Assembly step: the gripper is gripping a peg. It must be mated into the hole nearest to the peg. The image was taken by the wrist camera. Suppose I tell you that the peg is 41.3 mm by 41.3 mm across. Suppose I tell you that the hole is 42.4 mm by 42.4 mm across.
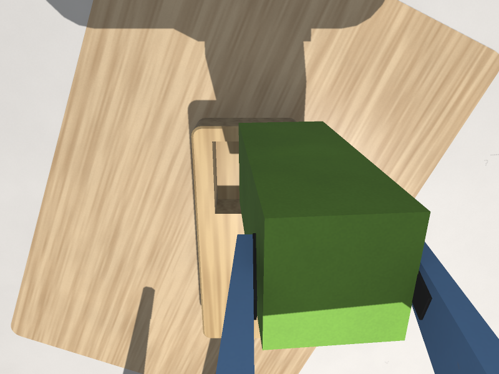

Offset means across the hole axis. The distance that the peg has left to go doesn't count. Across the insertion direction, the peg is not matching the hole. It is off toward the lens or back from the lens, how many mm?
Toward the lens, 11.5 mm.
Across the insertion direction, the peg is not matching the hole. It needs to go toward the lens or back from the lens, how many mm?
Back from the lens, 11.5 mm.
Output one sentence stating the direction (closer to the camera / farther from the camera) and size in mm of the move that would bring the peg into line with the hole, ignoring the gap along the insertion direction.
Move it 11.5 mm farther from the camera.
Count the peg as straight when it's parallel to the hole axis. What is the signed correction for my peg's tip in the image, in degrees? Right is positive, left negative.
5°
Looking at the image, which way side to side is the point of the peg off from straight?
Left
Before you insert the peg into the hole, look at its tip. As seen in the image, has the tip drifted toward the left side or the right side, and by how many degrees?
The left side, 5 degrees
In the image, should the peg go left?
Yes
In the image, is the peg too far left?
No
